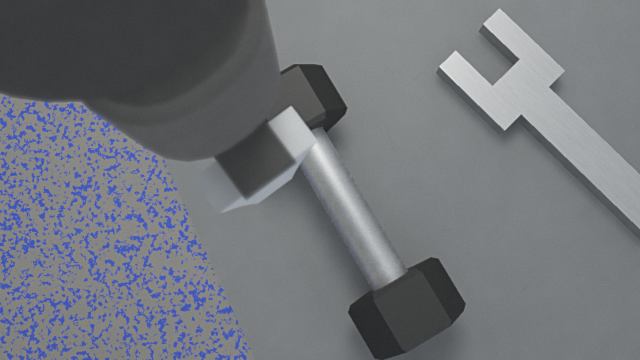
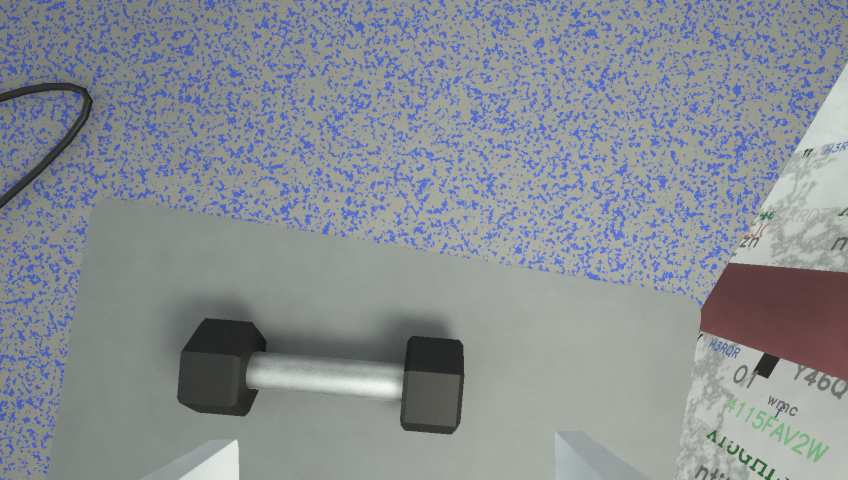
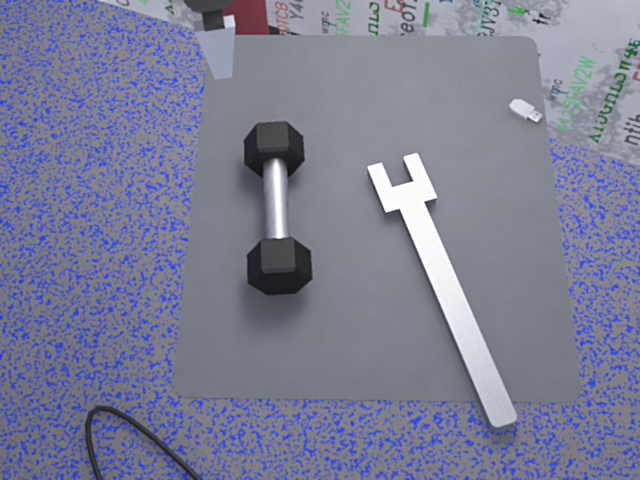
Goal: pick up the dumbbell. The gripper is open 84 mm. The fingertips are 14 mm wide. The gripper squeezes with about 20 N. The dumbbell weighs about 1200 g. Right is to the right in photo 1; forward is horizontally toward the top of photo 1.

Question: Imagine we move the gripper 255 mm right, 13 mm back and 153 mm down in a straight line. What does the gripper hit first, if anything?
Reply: Nothing
